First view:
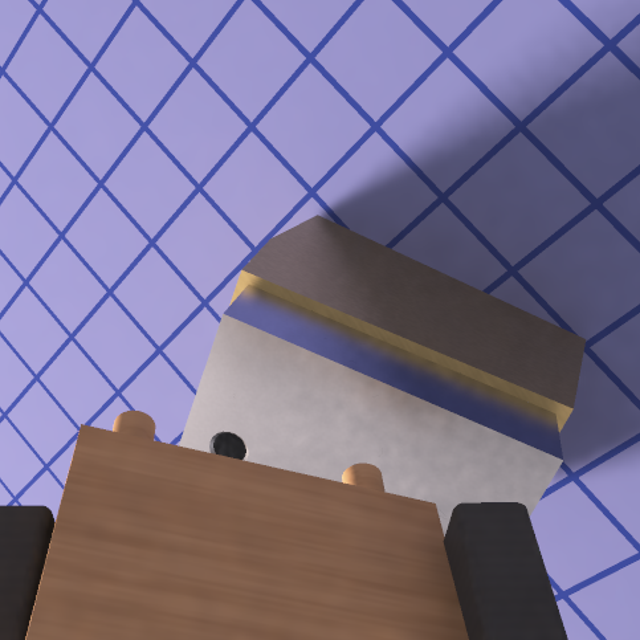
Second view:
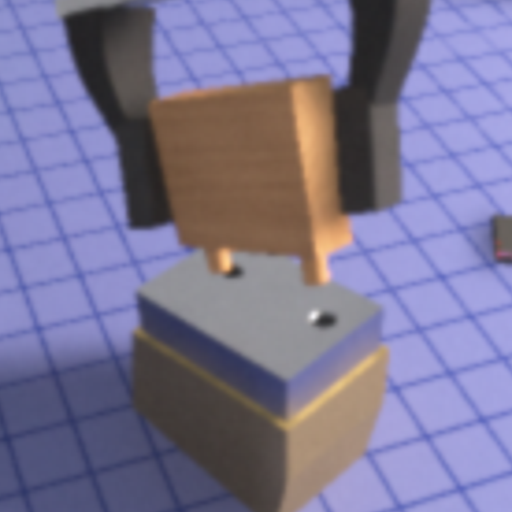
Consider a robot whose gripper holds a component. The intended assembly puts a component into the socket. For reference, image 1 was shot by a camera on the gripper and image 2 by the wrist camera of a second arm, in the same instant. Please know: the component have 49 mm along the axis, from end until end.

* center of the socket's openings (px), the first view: (317, 490)
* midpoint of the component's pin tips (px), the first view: (251, 449)
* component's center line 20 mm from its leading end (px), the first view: (252, 554)
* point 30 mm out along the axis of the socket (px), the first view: (279, 596)
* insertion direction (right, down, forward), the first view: [0.29, -0.32, 0.90]
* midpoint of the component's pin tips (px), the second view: (265, 276)
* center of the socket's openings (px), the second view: (276, 294)
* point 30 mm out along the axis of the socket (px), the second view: (276, 210)
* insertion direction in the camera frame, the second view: [0.08, 0.67, 0.74]
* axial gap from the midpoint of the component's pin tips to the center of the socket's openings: 23.7 mm
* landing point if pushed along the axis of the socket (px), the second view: (266, 342)
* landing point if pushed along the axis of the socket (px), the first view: (286, 383)
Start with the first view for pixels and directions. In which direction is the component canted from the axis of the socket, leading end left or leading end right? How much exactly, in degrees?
20 deg left
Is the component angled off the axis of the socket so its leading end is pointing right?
no
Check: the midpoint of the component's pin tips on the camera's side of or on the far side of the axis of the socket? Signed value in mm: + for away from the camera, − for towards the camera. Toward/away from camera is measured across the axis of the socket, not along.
-19.1
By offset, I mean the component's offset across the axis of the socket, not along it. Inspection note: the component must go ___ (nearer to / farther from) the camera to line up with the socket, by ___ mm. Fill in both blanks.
Farther from, 19.1 mm
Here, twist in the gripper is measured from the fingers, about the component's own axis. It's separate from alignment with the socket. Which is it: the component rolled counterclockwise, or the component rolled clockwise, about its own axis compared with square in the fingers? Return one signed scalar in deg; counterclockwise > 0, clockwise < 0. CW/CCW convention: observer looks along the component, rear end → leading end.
-18
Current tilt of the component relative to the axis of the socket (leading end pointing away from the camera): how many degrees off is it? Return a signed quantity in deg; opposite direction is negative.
-8
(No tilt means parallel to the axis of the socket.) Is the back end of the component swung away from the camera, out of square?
Yes
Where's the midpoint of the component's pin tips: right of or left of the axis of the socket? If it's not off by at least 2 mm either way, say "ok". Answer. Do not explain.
left
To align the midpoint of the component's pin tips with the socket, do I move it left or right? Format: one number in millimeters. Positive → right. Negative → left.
13.5
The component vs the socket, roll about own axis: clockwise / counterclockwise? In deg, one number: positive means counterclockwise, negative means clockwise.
-1
